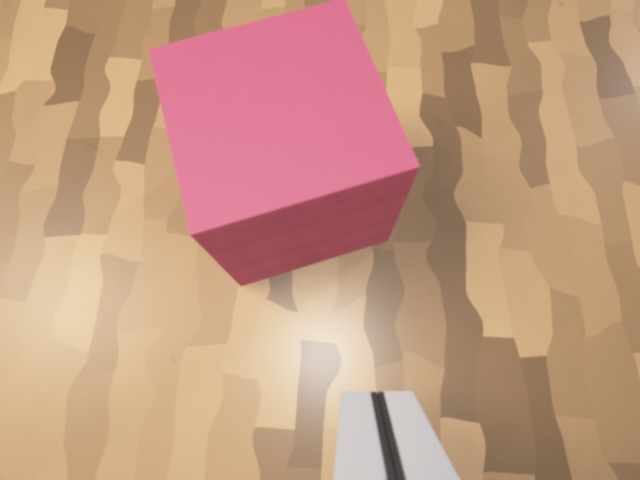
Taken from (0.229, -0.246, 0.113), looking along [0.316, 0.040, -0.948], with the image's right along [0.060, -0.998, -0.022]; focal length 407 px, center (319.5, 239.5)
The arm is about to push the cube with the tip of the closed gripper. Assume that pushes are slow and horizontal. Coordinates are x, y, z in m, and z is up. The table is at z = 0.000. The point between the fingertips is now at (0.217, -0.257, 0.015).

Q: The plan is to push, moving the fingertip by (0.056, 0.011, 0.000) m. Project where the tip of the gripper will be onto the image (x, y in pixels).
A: (337, 198)

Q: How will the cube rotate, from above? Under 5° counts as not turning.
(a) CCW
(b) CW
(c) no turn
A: a
